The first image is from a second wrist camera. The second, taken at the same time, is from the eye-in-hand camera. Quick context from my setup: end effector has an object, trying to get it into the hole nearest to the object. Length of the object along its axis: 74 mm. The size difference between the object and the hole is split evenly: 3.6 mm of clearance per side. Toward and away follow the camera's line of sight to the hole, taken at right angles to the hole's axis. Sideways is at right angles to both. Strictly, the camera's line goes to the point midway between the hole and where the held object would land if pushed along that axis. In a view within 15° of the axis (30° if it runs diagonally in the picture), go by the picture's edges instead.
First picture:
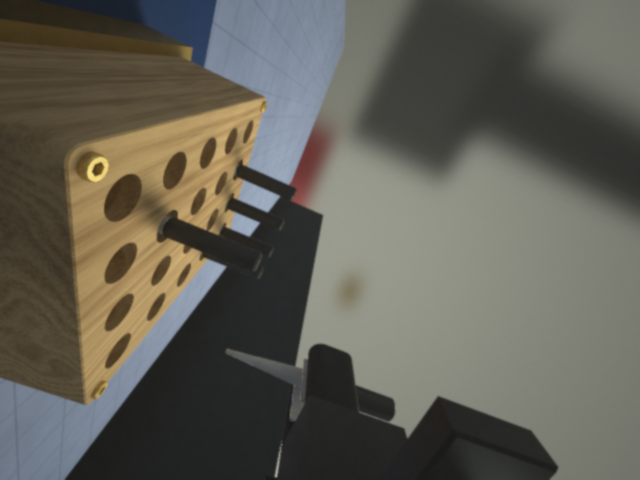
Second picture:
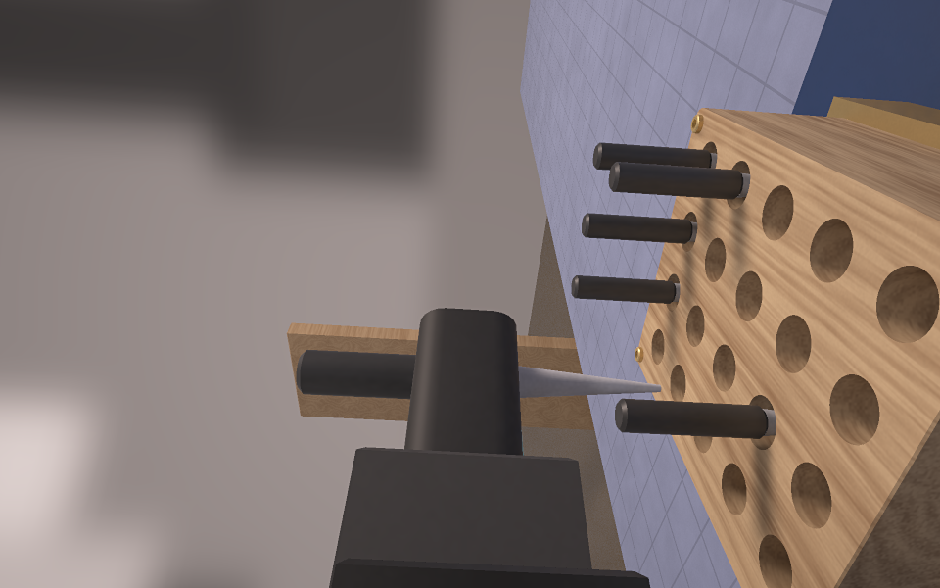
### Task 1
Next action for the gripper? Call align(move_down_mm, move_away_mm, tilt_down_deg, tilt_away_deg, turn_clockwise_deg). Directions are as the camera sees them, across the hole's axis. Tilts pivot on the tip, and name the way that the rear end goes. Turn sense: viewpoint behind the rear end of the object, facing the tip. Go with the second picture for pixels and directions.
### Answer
align(2.3, 0.3, 0, 0, 0)
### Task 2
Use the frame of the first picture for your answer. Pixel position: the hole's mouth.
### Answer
(120, 311)
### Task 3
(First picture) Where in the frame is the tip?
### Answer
(226, 350)
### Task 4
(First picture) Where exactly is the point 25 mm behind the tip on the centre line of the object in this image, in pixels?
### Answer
(284, 371)
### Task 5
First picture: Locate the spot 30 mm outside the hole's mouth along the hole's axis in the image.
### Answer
(197, 340)
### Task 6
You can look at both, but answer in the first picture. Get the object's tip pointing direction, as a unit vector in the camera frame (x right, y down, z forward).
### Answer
[-0.92, -0.39, -0.11]
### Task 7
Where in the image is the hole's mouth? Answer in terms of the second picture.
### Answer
(853, 409)
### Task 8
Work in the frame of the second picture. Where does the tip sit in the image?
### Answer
(659, 388)
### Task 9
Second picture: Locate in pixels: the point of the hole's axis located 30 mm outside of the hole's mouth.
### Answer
(713, 402)
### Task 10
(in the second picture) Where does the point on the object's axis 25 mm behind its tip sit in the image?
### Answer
(540, 382)
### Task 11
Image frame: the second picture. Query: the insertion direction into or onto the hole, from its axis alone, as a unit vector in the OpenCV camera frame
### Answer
[1.00, 0.06, 0.04]
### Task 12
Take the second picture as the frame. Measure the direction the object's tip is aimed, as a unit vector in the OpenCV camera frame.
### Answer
[1.00, 0.05, 0.04]
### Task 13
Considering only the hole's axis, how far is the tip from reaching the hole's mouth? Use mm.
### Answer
41.5 mm
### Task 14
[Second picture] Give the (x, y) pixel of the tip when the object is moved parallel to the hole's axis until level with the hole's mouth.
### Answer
(853, 398)
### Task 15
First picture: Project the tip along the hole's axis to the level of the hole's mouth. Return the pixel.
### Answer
(122, 313)
